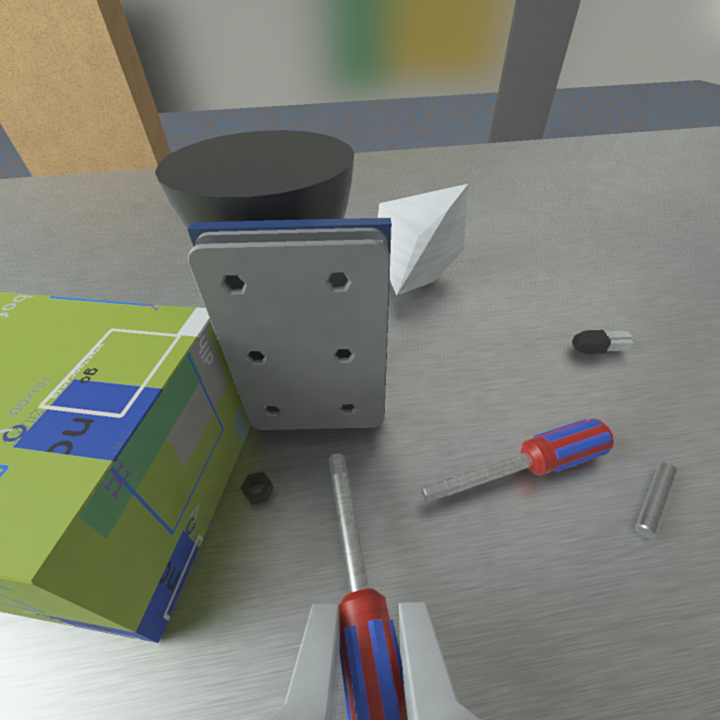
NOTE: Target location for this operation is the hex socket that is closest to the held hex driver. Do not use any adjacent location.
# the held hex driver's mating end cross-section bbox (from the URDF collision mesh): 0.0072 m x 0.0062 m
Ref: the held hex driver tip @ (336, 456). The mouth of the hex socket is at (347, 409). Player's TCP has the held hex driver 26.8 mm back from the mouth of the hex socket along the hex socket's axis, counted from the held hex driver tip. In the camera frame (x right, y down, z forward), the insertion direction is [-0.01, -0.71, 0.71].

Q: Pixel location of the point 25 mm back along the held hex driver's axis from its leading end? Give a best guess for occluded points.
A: (345, 510)

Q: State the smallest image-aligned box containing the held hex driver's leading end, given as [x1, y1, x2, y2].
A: [329, 453, 342, 460]

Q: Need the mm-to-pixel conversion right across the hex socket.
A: 2.0

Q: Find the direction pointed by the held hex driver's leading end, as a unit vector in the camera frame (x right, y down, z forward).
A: [-0.19, -0.71, 0.68]

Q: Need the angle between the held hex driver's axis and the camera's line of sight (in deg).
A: 60.4

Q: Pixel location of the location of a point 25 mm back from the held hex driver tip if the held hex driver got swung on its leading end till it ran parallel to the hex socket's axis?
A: (334, 511)

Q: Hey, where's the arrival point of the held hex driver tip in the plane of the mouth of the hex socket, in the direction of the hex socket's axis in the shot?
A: (338, 409)

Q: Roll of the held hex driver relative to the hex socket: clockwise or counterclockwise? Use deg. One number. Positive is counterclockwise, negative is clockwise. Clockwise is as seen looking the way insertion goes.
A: 0.0

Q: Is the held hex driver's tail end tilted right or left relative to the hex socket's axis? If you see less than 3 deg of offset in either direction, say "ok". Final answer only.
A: right

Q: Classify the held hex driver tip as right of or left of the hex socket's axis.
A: left
